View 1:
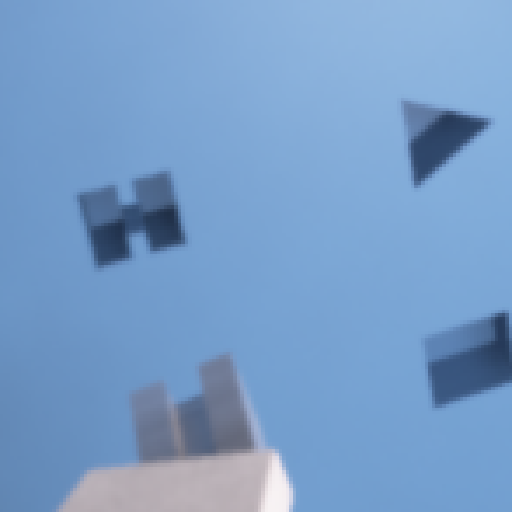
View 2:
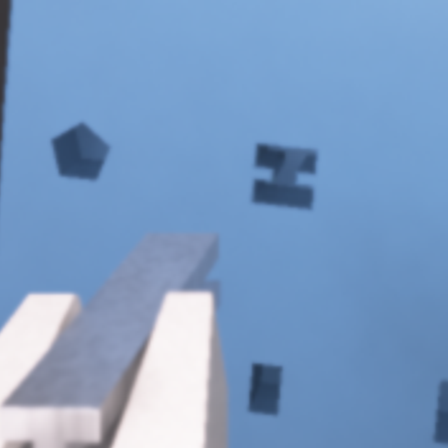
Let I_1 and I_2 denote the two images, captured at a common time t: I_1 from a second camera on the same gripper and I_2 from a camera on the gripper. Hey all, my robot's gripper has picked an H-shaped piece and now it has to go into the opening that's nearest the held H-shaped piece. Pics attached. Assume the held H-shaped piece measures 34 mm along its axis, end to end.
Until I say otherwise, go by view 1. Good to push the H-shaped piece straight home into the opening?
No. Twist the H-shaped piece 6.5 deg clockwise, as seen from its rear end. Shift the H-shaped piece 2 mm left and 4 mm farther from the camera. Then guide it straight in.
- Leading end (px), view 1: (195, 409)
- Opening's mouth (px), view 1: (132, 220)
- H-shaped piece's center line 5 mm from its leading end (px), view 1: (204, 450)
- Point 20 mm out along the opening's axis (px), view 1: (153, 334)
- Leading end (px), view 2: (184, 268)
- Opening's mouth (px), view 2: (284, 177)
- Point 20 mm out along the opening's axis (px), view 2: (250, 232)
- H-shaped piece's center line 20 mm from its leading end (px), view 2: (117, 362)
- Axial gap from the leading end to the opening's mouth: 36 mm
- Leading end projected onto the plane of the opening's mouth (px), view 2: (261, 159)
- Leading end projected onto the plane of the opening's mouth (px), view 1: (147, 184)
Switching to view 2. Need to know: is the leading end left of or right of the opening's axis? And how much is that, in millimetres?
3 mm left
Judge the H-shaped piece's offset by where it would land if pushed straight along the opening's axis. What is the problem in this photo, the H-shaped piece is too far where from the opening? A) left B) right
A
